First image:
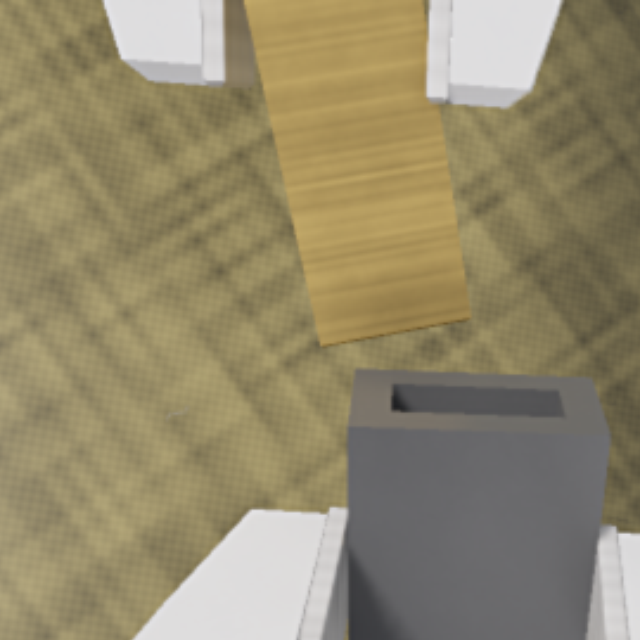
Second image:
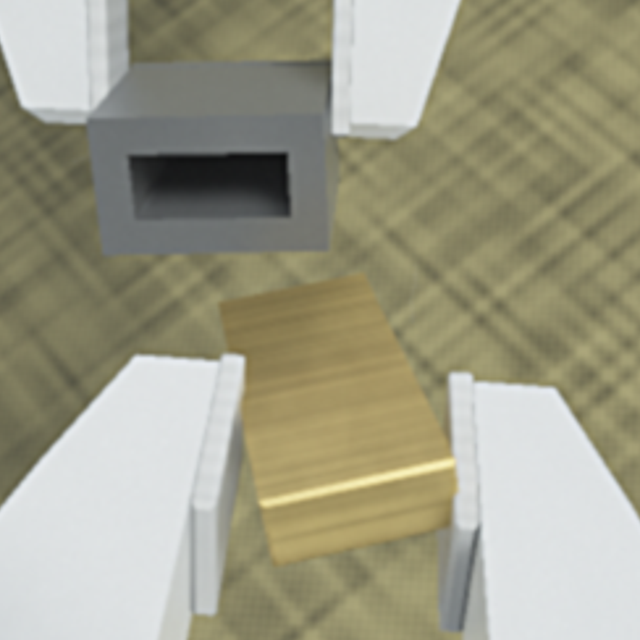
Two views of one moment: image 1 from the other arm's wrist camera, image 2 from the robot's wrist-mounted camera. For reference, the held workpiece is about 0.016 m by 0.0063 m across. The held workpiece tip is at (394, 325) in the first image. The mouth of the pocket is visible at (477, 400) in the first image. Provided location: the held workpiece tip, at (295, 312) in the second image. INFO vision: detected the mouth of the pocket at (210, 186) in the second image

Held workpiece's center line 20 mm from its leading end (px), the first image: (357, 131)
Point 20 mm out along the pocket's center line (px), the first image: (488, 194)
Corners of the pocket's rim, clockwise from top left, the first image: (392, 383), (558, 390), (565, 417), (390, 411)
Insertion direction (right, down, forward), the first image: [-0.07, 0.86, 0.50]
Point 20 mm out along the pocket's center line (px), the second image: (183, 249)
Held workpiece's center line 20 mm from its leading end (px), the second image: (321, 389)
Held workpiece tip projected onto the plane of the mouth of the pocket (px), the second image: (297, 303)
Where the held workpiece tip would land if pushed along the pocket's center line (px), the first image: (393, 349)
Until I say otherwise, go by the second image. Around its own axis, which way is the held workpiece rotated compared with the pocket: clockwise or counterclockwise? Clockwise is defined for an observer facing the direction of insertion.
Counterclockwise
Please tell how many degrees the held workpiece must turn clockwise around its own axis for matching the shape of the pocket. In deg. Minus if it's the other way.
7
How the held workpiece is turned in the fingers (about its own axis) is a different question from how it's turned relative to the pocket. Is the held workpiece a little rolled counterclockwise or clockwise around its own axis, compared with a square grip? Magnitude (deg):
Counterclockwise, 13 degrees
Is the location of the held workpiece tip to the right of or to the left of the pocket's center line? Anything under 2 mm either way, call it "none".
Right
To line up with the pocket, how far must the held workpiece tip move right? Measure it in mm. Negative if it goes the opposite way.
-12.5
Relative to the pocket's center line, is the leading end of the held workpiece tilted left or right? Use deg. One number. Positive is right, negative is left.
-11
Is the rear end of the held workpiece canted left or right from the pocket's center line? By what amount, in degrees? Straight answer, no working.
Right, 11 degrees
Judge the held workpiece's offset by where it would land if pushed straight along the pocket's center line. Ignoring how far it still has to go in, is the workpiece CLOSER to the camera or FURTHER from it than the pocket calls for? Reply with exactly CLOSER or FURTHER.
FURTHER
